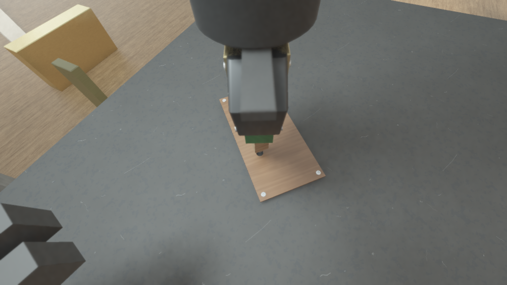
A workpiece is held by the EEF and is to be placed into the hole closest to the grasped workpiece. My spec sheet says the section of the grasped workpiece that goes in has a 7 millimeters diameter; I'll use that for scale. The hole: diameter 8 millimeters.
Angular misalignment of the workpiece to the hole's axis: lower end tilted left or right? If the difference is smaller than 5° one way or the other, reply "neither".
neither
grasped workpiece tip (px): (260, 149)
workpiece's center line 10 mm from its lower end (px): (260, 145)
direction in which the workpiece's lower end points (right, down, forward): [0.03, 0.44, 0.90]
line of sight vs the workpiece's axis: 24°
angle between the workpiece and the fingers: 5°
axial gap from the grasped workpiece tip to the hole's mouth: 6.2 mm
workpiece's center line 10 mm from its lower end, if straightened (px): (260, 144)
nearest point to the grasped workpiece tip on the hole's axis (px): (259, 150)
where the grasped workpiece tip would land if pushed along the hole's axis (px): (260, 152)
